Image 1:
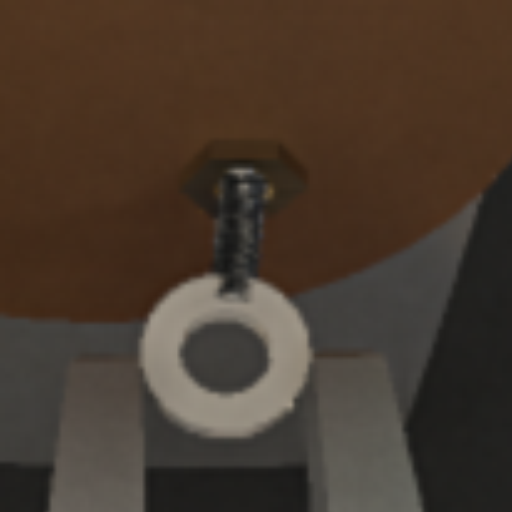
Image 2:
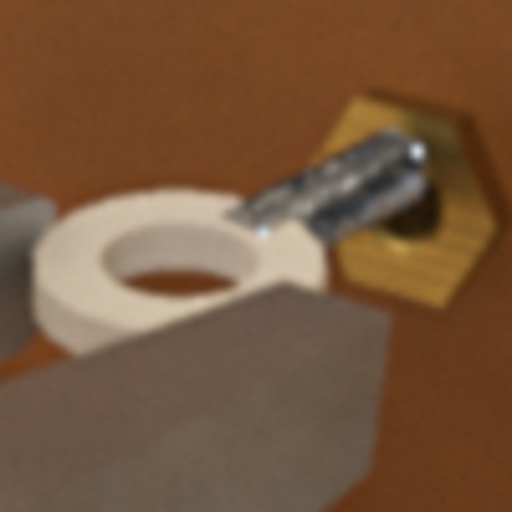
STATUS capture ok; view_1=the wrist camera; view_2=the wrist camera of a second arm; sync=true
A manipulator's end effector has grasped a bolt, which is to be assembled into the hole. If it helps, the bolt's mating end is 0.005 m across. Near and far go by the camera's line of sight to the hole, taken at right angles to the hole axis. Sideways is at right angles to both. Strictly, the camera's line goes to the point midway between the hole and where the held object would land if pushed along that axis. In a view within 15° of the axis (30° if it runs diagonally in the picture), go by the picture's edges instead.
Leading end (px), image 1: [244, 179]
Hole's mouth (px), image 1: [243, 188]
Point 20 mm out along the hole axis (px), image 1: [246, 356]
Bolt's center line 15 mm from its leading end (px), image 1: [230, 309]
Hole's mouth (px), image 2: [399, 201]
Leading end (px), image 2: [398, 165]
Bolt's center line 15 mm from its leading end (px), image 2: [237, 251]
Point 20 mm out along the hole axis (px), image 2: [212, 307]
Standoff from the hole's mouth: 0.5 mm
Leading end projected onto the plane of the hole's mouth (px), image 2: [402, 163]
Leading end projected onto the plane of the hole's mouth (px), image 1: [244, 176]

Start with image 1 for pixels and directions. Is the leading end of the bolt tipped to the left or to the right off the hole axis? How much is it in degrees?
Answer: 6° right

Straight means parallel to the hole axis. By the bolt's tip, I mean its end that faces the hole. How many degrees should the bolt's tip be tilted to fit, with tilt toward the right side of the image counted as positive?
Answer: -6°

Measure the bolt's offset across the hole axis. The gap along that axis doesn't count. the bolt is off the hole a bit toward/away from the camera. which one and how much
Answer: toward, 2.6 mm

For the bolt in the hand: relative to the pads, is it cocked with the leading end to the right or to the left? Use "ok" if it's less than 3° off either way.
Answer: Right

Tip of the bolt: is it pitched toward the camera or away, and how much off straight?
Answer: Toward, 4°

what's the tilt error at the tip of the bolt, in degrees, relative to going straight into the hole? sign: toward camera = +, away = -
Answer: +4°

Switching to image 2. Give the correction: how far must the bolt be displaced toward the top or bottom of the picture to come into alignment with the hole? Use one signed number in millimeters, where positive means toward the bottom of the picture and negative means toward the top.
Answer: +2.0 mm

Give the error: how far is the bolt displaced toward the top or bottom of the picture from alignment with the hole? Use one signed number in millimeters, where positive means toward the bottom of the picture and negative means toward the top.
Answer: -2.0 mm

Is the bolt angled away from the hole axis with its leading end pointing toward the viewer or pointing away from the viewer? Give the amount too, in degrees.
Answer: 8° toward
